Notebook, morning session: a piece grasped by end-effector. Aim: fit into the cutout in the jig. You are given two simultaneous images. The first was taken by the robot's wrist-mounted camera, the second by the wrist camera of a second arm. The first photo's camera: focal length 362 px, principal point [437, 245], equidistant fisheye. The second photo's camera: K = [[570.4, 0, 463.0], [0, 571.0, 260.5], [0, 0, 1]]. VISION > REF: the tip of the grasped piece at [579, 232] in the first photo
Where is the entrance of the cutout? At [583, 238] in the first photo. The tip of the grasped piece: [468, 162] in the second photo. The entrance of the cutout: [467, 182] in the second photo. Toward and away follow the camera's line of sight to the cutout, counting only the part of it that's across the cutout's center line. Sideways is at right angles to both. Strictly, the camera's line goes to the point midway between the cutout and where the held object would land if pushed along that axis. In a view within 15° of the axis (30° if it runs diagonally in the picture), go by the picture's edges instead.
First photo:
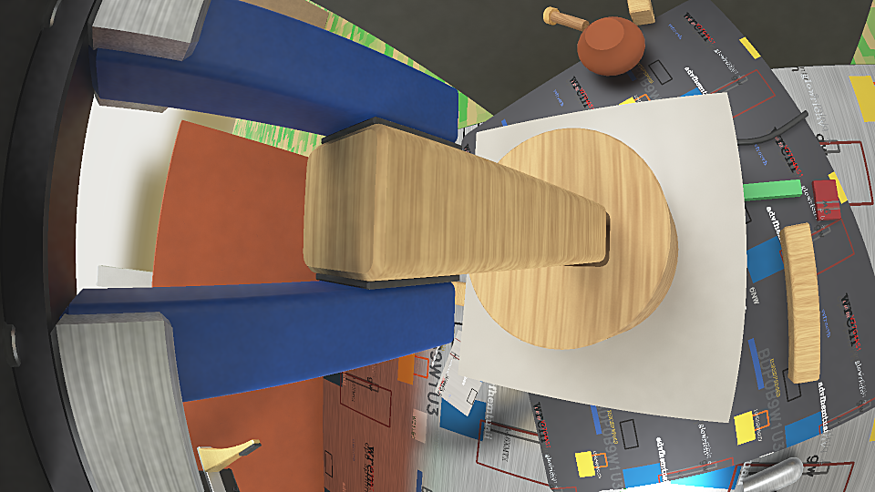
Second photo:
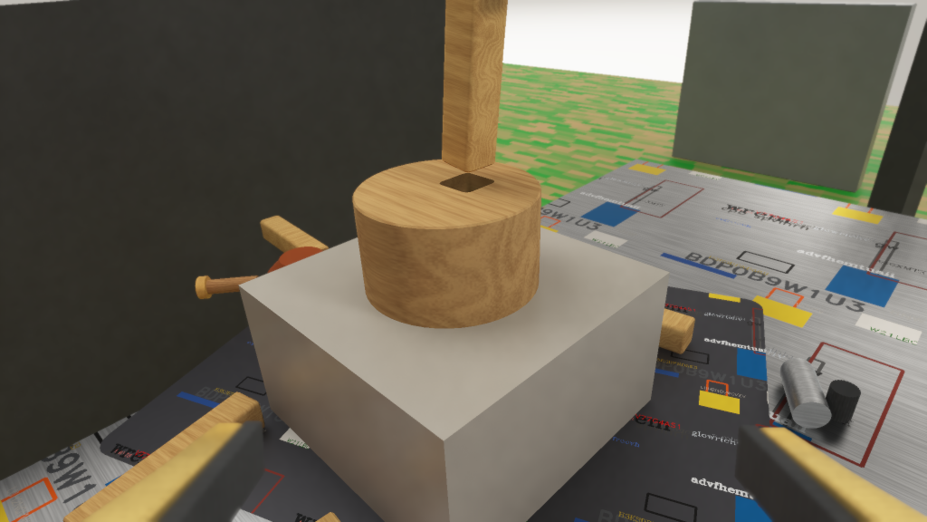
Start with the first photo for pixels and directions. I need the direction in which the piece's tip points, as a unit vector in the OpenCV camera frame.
[0.66, 0.01, 0.75]

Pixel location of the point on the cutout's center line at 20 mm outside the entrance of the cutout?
[568, 231]

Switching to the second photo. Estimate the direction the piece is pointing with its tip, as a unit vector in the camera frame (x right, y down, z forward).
[-0.04, 0.83, 0.55]

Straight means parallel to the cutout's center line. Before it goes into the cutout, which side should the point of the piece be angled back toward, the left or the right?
It should be angled back toward the right.

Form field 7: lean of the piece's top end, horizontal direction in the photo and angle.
Right, 5°

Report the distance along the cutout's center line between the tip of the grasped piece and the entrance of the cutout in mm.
11.9 mm

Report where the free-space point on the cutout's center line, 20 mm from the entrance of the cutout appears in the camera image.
[465, 150]

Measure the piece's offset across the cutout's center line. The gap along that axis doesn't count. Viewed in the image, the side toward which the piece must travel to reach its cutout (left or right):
Left

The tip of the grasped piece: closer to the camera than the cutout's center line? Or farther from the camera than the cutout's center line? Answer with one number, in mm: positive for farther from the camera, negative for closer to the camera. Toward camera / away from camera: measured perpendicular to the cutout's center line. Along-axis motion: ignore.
+2.0

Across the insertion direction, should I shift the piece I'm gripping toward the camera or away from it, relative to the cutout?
I should shift it toward the camera.

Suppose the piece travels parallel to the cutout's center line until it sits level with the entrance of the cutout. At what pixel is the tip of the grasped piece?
[468, 181]

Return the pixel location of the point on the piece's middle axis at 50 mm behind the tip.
[472, 77]

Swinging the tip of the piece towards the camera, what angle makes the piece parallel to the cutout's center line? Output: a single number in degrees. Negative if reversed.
+5

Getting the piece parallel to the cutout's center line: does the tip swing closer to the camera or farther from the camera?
Closer

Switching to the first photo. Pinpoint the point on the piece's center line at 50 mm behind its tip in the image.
[528, 225]

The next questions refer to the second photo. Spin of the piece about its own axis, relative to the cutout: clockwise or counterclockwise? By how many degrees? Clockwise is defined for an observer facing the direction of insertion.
Clockwise, 1 deg

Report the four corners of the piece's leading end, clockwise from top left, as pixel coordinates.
[442, 160], [468, 152], [494, 163], [467, 173]

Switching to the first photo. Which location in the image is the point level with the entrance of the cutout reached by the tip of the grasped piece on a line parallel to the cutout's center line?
[587, 237]

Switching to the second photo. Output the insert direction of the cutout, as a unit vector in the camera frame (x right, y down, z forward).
[0.04, 0.88, 0.47]

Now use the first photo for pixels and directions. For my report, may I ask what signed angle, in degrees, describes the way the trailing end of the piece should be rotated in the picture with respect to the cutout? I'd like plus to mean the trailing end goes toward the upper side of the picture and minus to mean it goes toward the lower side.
+6°
